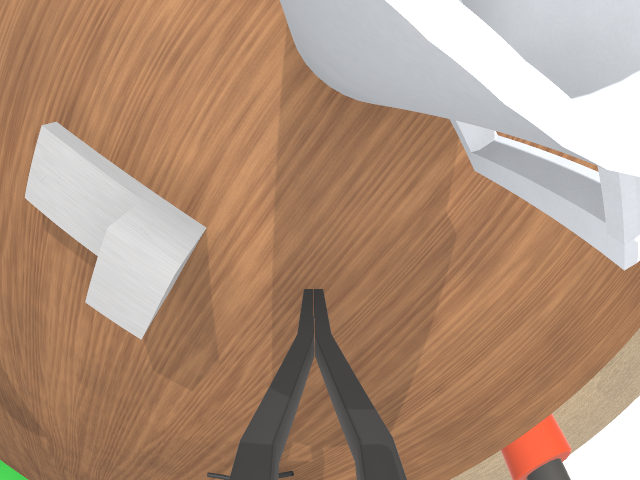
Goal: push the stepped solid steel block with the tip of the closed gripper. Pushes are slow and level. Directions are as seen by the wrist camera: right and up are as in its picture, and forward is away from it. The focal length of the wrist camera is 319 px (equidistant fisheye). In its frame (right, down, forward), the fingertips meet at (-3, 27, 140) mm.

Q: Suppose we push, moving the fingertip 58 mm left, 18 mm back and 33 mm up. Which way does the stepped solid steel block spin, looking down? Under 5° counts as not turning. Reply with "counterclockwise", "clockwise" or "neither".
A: counterclockwise
